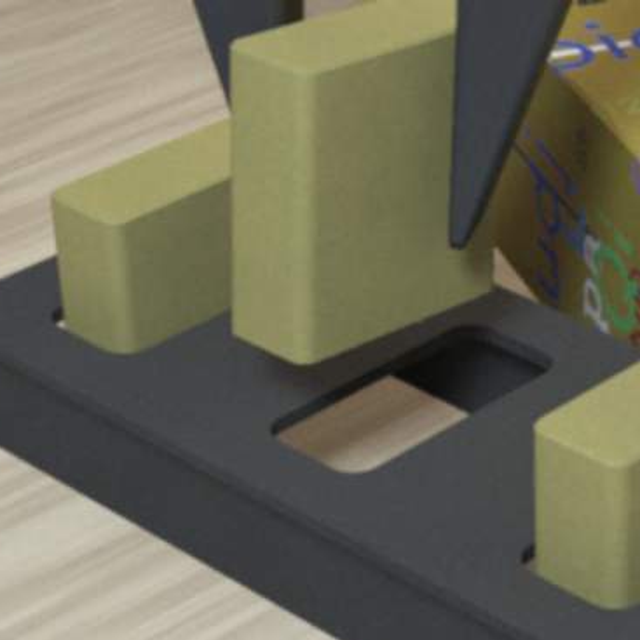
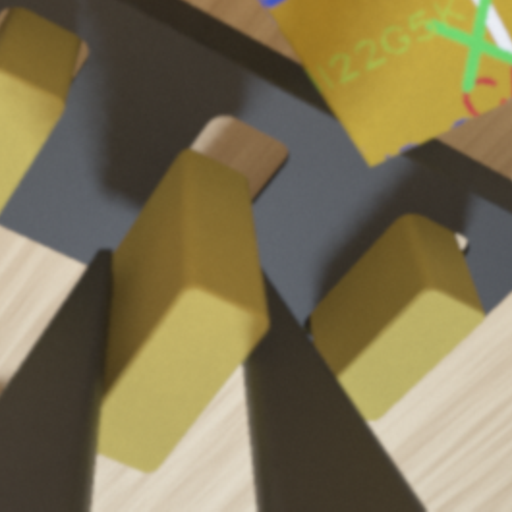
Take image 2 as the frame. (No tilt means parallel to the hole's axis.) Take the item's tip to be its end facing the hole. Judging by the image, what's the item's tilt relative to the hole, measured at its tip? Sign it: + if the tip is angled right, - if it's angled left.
-2°
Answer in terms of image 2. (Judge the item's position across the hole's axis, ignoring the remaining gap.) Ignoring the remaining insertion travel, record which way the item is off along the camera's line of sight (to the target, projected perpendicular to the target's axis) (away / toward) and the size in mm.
Toward, 1 mm
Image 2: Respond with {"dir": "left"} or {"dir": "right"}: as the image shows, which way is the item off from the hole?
{"dir": "left"}
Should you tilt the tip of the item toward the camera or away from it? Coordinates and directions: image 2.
toward
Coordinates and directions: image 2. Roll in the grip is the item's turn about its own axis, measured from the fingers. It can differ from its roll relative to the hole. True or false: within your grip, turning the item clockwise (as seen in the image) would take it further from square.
True
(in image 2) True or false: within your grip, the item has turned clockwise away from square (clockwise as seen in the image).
True
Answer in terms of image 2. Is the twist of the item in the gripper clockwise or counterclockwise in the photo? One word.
clockwise
